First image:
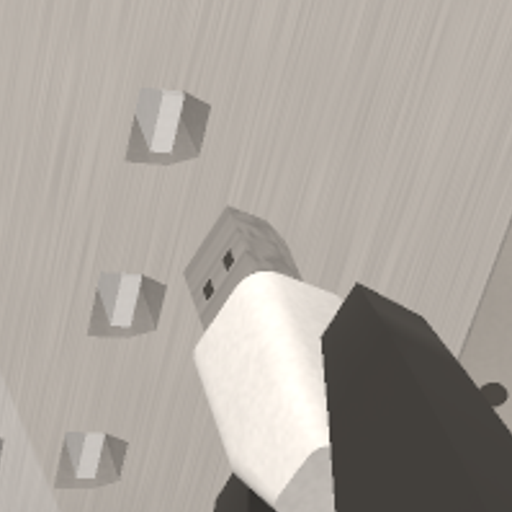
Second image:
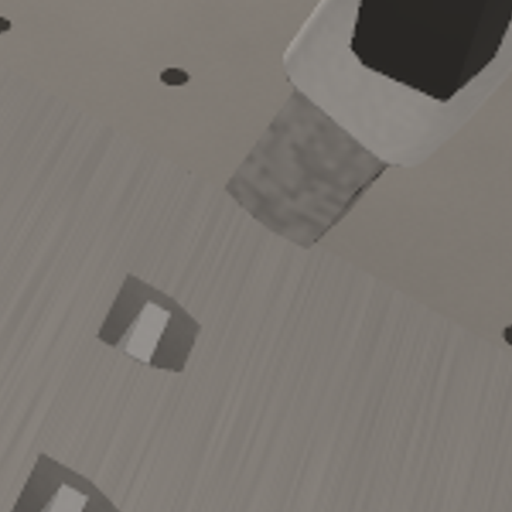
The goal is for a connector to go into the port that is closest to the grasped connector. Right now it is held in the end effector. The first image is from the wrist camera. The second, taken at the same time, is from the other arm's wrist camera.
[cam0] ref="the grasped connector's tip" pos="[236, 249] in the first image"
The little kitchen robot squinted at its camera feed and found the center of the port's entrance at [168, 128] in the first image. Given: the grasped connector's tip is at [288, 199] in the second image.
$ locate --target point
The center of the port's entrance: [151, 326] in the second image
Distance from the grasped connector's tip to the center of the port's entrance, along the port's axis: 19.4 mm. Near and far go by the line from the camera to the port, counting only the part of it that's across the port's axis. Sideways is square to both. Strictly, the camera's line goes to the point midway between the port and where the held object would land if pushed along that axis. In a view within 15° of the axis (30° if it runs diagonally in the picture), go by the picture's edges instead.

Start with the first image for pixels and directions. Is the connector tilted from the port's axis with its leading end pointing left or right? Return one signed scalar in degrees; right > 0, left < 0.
1

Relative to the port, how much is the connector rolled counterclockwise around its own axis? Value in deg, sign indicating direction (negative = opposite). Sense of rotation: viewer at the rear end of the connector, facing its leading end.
-18

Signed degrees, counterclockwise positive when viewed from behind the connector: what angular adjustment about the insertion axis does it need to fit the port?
+18

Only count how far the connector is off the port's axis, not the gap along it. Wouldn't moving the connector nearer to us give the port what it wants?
Yes

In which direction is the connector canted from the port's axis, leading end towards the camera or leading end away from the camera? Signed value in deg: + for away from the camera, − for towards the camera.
-1

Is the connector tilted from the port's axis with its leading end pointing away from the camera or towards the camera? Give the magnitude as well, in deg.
towards, 1°
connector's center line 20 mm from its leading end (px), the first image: [292, 389]
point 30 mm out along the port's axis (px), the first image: [243, 307]
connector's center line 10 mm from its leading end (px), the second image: [359, 108]
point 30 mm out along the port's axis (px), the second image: [338, 75]
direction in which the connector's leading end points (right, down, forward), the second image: [-0.28, 0.51, 0.81]
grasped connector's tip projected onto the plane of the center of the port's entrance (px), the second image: [172, 348]
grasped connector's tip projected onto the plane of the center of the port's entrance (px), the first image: [189, 138]
